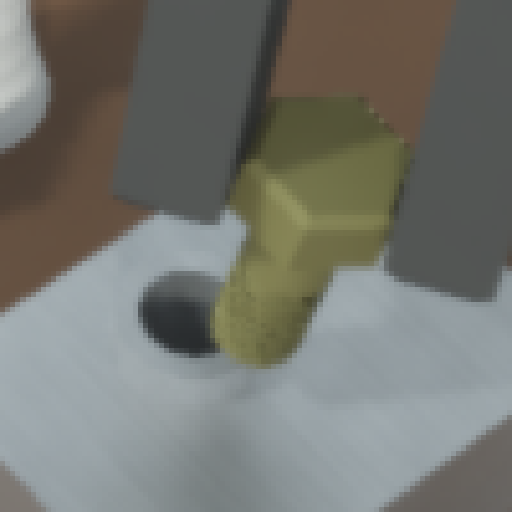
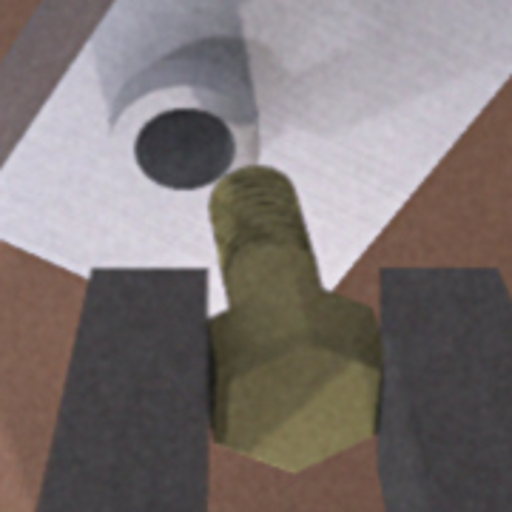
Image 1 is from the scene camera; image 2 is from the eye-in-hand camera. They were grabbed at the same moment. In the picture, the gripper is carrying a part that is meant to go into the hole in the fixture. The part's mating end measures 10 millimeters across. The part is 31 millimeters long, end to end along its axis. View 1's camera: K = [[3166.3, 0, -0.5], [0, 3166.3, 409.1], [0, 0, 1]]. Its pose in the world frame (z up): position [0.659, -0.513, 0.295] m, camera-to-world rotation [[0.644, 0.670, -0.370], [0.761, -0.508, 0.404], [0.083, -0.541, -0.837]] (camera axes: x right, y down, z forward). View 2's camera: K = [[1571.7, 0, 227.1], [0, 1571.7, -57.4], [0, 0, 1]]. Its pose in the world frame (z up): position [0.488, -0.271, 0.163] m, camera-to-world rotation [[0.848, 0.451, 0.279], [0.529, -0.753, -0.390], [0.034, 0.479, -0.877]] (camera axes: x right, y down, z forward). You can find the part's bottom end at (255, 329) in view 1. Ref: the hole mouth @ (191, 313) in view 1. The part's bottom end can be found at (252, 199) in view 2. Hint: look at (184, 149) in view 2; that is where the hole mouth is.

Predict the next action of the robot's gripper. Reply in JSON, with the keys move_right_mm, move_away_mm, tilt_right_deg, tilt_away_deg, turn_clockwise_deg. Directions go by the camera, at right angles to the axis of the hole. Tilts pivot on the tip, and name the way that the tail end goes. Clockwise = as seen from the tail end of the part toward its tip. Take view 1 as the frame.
{"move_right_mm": -6.9, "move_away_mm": 3.6, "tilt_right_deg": -6, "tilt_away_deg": 0, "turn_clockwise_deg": 0}
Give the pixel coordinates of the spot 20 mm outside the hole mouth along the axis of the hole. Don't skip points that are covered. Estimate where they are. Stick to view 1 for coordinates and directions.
(217, 200)
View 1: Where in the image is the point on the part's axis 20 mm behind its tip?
(305, 220)
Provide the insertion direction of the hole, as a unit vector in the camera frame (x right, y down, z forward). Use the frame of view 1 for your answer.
[-0.08, 0.54, 0.84]
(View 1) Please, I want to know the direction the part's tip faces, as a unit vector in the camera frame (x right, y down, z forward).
[-0.18, 0.51, 0.84]
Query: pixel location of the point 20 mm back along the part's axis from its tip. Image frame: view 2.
(282, 326)
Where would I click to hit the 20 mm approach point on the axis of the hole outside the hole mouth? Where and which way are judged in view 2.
(187, 270)
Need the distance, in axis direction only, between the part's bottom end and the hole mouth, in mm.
5.0
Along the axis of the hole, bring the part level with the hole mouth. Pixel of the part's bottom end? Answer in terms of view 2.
(250, 171)
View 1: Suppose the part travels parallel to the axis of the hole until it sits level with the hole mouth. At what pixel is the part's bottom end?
(248, 356)
